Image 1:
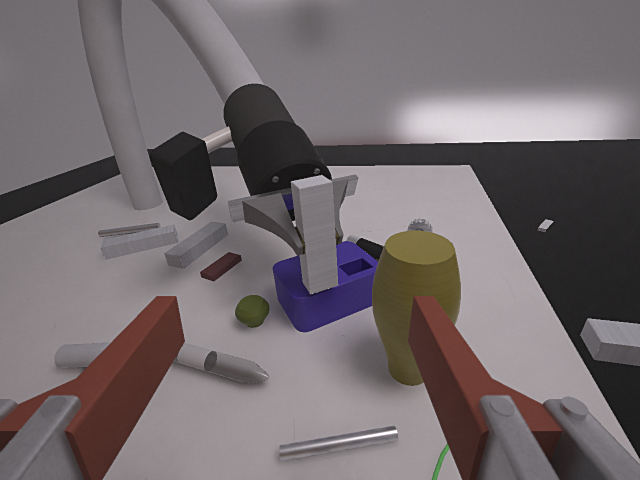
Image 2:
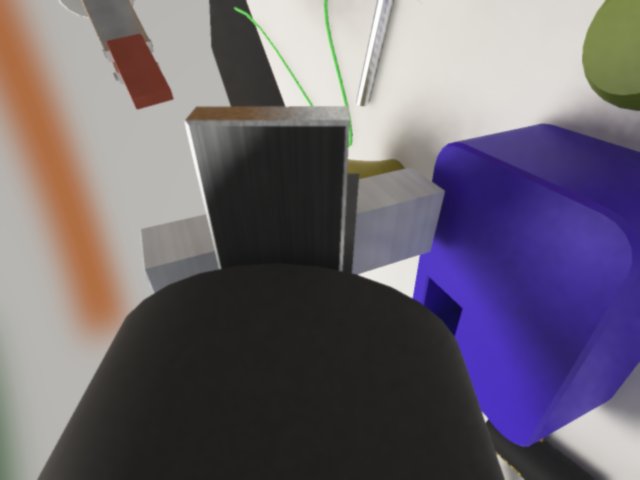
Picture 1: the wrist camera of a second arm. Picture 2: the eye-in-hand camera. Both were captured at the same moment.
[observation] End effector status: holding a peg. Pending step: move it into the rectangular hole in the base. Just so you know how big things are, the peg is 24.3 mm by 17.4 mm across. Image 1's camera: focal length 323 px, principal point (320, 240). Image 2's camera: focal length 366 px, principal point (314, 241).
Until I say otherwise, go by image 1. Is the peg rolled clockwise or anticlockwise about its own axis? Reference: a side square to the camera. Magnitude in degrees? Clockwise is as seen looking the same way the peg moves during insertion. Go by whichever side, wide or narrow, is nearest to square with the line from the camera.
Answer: 20° anticlockwise
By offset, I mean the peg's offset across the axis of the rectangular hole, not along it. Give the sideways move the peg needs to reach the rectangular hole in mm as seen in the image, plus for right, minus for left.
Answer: +31.0 mm
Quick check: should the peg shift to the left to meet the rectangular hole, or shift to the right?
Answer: It should shift to the right.
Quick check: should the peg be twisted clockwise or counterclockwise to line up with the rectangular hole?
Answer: counterclockwise
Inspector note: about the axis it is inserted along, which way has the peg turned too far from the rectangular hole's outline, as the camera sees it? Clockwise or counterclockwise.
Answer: clockwise
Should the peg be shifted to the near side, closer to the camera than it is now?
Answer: No
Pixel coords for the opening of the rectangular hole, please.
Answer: (355, 266)
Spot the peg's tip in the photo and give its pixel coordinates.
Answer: (320, 284)
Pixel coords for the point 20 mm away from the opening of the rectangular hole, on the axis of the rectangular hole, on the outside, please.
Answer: (355, 246)
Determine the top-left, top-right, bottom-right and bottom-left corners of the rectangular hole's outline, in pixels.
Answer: (338, 265), (361, 257), (373, 266), (348, 275)
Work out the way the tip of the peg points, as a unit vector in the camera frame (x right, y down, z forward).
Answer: [0.07, 0.87, 0.48]
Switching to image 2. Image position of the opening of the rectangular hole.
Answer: (438, 316)
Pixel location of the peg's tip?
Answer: (422, 209)
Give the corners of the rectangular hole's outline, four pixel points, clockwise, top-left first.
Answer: (427, 277), (461, 308), (448, 354), (419, 322)
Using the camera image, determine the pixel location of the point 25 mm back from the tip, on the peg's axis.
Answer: (358, 226)
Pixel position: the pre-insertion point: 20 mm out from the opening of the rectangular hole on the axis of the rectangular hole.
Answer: (394, 333)
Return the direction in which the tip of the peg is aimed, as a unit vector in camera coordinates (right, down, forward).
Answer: [0.92, -0.25, 0.30]
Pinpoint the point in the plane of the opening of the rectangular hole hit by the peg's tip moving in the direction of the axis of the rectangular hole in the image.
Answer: (432, 206)
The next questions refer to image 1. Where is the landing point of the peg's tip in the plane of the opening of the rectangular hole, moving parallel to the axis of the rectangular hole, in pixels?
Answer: (320, 288)
